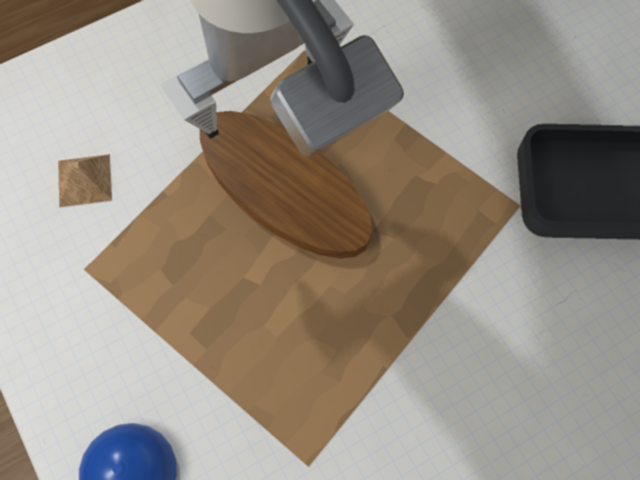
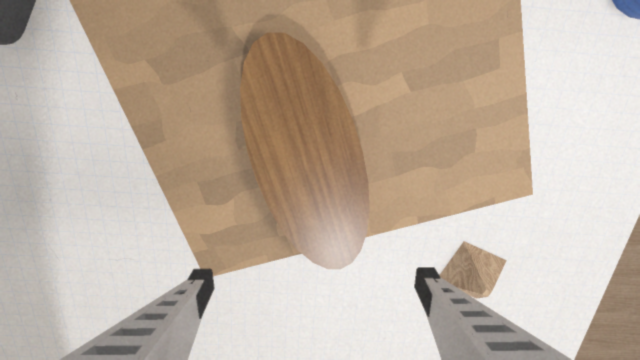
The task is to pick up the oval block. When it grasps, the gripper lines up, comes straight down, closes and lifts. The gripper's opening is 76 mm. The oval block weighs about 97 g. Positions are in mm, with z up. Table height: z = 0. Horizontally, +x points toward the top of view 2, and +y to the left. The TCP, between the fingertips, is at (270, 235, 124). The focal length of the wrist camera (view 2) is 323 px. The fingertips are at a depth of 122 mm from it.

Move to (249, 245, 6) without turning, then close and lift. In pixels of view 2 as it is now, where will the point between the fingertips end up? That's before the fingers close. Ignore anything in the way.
(301, 203)

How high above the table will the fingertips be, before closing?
6 mm

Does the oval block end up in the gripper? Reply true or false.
false
